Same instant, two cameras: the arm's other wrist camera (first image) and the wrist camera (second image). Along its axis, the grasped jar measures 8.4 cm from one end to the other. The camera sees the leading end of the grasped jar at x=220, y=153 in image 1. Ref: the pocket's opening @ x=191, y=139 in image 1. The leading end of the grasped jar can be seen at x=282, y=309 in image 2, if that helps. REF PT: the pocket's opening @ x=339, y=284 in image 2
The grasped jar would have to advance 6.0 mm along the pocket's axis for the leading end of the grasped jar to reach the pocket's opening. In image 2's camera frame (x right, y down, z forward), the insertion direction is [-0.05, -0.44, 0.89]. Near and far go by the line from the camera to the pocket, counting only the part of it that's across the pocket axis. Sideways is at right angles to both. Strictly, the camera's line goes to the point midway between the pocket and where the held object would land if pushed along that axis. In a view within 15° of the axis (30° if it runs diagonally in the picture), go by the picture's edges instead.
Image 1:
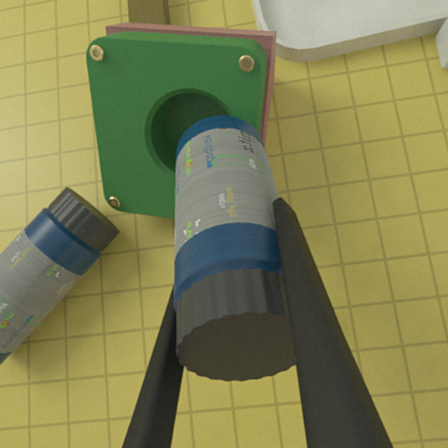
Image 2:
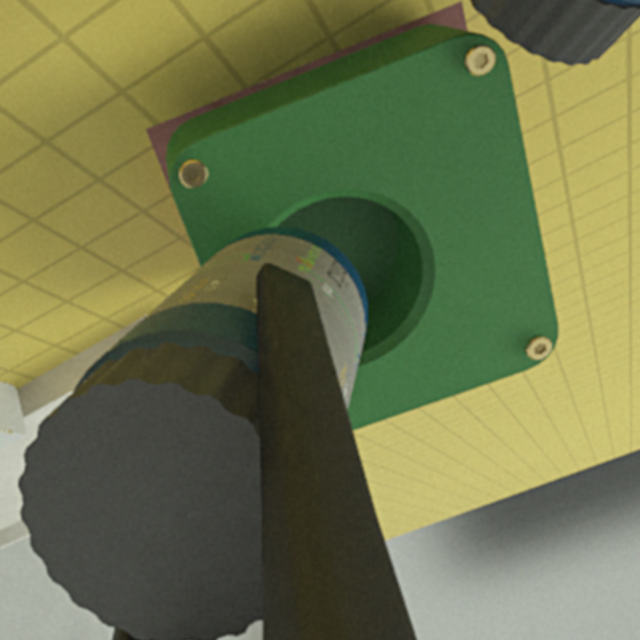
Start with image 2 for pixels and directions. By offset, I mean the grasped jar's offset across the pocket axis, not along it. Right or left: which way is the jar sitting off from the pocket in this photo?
left
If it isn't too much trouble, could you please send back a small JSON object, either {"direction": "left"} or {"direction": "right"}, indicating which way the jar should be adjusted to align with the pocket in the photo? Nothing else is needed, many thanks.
{"direction": "right"}
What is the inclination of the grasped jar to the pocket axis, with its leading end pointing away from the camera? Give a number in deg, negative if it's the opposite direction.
14.4
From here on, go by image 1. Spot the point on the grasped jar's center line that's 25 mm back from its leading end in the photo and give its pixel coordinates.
x=225, y=193
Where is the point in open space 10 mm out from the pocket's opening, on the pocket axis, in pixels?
x=185, y=148
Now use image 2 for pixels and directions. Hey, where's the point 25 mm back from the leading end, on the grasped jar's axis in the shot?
x=258, y=348
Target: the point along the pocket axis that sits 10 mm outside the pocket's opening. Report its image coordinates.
x=350, y=302
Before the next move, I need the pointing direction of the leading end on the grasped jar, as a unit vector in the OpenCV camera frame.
[0.27, -0.33, 0.91]
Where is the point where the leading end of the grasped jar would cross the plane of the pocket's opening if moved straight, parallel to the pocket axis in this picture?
x=277, y=298
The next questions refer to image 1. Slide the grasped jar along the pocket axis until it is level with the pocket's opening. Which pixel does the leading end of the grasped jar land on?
x=223, y=147
